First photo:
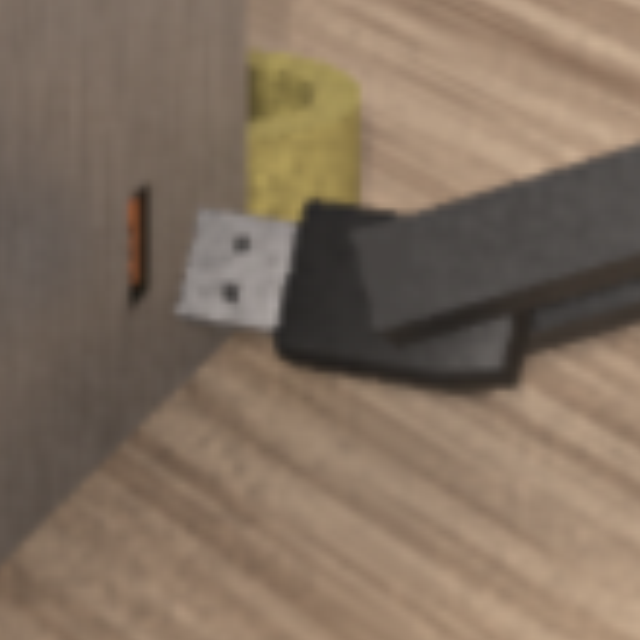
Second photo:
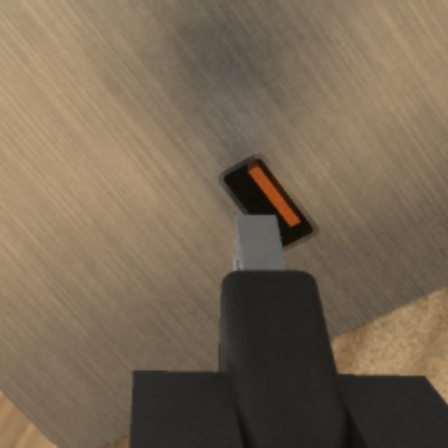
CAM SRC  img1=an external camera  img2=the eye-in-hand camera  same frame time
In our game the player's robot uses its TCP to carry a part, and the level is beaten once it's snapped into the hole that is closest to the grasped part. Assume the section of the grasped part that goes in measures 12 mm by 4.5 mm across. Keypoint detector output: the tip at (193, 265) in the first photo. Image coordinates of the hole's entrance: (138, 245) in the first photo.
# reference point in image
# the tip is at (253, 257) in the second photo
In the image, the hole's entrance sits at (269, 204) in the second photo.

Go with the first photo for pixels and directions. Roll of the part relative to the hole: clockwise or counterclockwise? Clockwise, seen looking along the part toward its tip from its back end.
Clockwise

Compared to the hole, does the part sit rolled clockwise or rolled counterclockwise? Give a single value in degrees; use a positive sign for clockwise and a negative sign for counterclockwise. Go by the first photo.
34

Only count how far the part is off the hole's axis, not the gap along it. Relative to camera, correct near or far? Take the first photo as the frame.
Far

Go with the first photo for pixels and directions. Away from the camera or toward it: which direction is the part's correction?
Away from the camera.
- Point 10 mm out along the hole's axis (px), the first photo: (224, 259)
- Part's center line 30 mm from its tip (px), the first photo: (460, 309)
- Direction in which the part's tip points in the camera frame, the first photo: [-0.88, -0.15, 0.46]
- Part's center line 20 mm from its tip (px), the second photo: (274, 397)
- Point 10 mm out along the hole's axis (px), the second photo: (279, 259)
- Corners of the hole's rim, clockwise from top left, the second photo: (221, 177), (259, 156), (315, 231), (278, 250)
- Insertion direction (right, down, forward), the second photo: [0.05, -0.43, 0.90]
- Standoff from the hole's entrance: 7.7 mm
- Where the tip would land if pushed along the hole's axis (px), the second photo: (247, 215)
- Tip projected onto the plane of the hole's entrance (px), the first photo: (127, 254)
